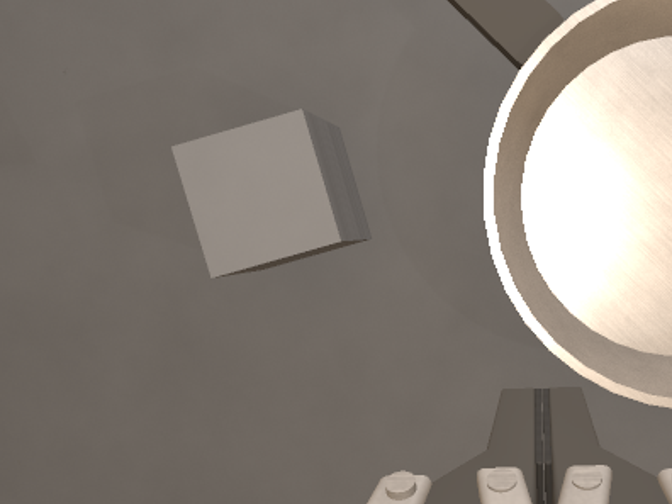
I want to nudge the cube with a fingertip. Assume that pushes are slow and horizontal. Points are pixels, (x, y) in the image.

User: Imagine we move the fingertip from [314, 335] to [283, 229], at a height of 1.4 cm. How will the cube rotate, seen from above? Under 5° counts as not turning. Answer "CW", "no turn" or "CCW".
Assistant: CW
